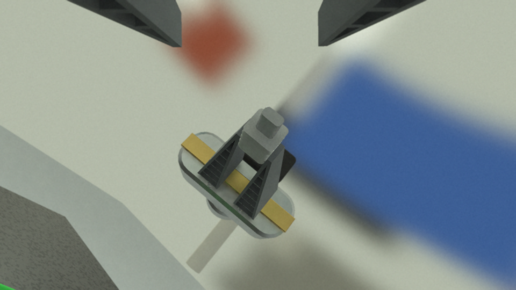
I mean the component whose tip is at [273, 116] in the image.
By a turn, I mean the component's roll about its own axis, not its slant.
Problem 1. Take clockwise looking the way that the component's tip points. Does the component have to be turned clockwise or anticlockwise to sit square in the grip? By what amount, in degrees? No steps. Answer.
0°
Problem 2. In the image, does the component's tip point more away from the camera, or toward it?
Toward
